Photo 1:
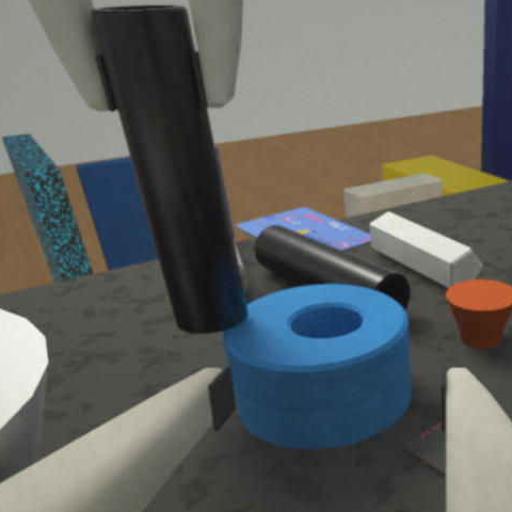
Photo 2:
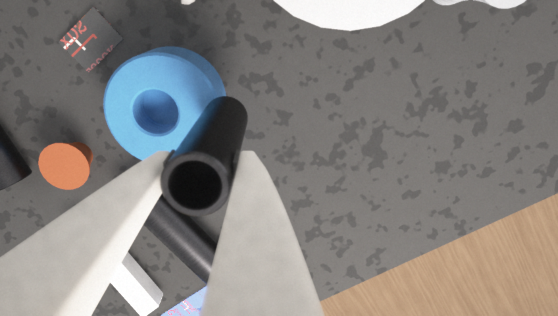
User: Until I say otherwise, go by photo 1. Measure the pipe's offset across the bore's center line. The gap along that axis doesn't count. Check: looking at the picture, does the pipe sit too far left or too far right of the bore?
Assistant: Too far left
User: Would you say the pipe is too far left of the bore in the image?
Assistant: Yes
